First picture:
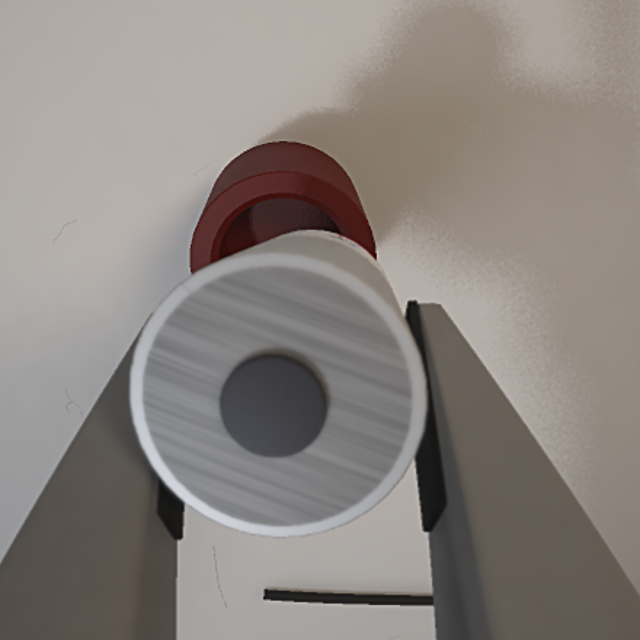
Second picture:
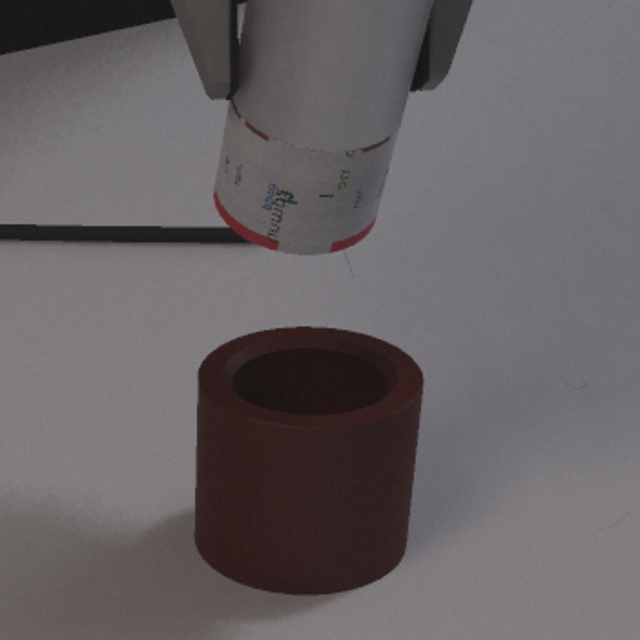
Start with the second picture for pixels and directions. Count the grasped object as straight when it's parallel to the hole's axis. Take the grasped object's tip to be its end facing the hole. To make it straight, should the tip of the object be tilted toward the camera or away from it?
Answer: The tip should be tilted 15° toward the camera.
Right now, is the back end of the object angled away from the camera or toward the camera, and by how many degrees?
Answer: Toward the camera, 15 degrees
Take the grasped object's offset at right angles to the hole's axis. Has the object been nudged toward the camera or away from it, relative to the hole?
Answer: Toward it
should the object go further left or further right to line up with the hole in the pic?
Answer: further right
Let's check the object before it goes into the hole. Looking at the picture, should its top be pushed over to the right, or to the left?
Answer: Left
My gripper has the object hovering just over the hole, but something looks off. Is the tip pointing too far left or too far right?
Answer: Too far left.
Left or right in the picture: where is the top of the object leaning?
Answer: Right
